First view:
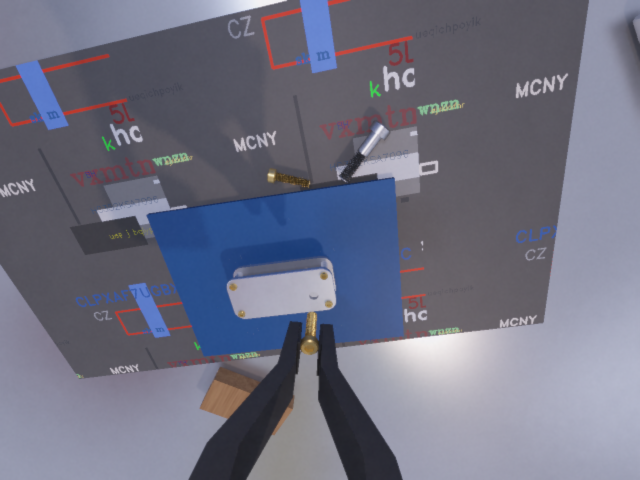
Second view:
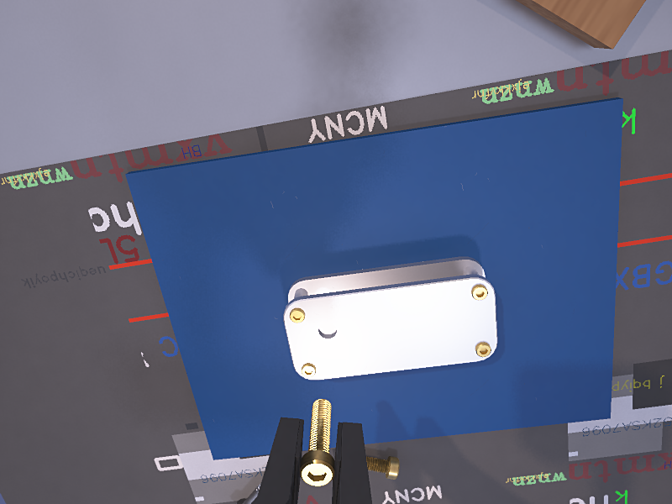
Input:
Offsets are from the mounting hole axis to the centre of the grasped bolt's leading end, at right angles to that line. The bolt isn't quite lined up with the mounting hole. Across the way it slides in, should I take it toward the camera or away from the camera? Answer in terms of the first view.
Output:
away
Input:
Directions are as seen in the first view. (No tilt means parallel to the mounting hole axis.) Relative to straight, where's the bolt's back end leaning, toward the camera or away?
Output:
It's leaning toward the camera.
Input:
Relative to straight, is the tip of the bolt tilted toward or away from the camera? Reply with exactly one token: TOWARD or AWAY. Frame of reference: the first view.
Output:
AWAY
